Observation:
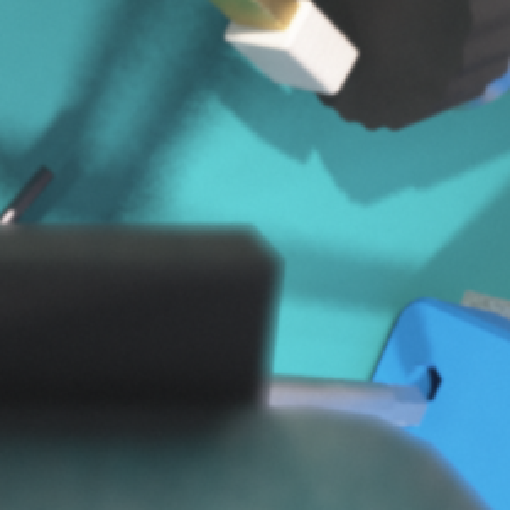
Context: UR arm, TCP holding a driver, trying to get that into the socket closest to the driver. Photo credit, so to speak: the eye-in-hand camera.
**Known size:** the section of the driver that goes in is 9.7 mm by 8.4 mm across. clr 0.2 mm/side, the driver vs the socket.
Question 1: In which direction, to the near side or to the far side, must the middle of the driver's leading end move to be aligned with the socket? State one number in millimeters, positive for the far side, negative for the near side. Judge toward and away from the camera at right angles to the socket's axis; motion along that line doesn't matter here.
2.3
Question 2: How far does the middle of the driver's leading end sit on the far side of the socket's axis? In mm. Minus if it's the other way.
-2.3
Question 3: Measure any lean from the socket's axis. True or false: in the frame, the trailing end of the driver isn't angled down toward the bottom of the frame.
False
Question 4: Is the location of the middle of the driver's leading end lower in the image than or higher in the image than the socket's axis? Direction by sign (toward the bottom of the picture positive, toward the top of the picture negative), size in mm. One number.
5.8
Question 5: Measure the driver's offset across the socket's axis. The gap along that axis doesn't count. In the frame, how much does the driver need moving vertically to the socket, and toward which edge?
5.8 mm, toward the top edge
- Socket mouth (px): [423, 382]
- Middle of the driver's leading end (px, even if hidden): [411, 406]
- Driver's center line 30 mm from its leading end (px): [306, 398]
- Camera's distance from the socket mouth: 22.3 cm
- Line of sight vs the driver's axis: 42 degrees
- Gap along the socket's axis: 5.0 mm
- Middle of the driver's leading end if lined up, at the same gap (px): [407, 379]
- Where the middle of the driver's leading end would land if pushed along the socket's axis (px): [427, 408]
